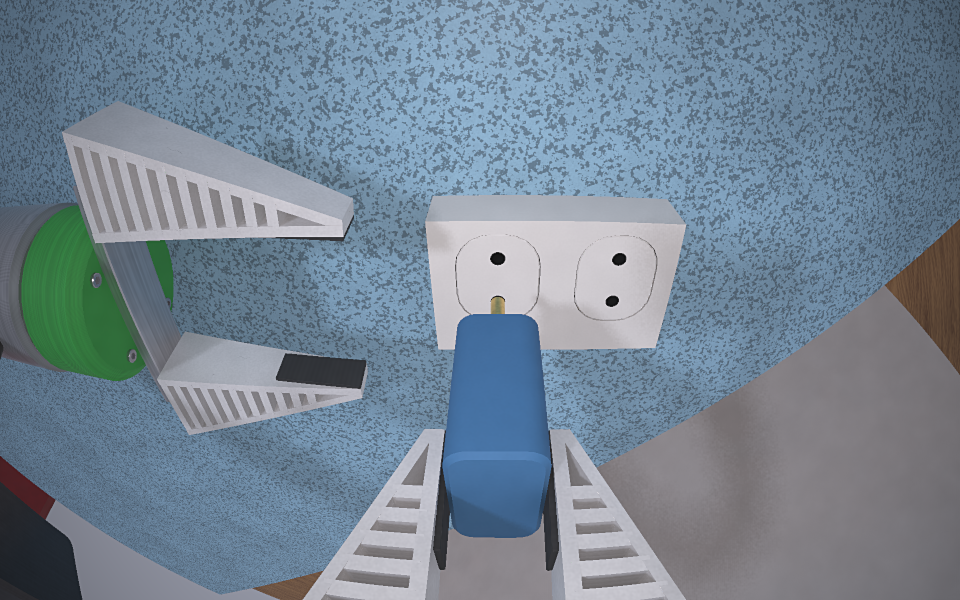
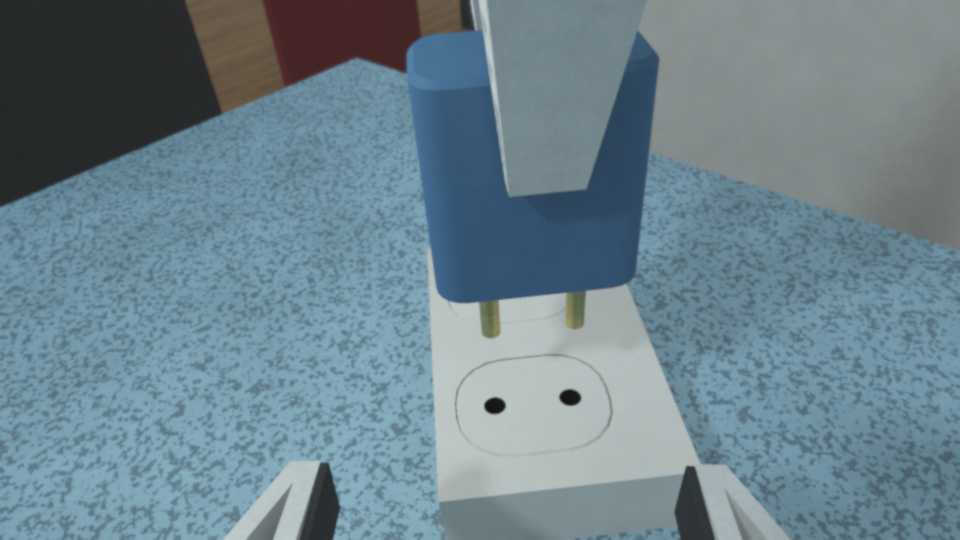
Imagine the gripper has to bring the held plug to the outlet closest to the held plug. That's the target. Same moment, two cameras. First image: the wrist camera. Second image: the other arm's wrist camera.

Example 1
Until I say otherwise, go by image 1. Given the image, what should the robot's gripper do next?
It's lined up and straight, so push it straight in.
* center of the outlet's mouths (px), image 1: (497,280)
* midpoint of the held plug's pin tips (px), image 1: (497,325)
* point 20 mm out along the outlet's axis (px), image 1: (497,314)
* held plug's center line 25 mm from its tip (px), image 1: (497,381)
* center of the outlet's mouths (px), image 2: (532,401)
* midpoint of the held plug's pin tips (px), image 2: (533,328)
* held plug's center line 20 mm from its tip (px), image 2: (531,259)
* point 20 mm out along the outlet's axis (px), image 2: (531,345)
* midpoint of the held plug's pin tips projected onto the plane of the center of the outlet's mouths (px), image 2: (534,401)
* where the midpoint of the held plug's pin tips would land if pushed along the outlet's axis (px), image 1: (497,281)

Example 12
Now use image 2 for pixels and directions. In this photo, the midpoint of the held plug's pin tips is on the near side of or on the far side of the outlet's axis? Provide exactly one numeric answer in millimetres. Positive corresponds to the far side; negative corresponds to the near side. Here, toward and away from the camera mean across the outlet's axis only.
0.0
